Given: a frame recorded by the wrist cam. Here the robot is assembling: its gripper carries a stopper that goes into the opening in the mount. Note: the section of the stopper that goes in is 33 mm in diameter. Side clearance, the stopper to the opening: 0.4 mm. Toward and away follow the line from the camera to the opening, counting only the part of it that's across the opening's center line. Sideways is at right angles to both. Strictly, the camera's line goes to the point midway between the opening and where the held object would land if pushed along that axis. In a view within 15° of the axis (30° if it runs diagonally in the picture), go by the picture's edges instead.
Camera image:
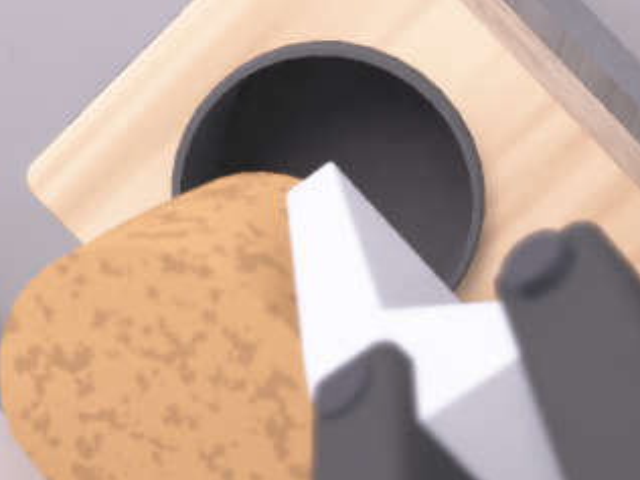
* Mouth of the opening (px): (323, 201)
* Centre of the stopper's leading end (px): (283, 309)
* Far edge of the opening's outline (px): (254, 321)
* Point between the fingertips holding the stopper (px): (213, 378)
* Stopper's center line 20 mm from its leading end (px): (186, 409)
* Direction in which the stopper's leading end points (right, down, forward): [0.44, -0.36, 0.82]
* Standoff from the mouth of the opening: 25.0 mm
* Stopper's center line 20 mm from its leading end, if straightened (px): (244, 379)
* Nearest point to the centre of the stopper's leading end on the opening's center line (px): (287, 261)
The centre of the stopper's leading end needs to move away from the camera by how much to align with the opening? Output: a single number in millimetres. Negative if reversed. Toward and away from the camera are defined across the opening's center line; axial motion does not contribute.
-4.6
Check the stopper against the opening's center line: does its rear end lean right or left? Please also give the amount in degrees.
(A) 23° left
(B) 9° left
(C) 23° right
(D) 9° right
B
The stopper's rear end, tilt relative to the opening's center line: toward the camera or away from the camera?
Away
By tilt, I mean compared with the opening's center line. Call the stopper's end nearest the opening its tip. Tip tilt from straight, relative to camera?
17° toward the camera.
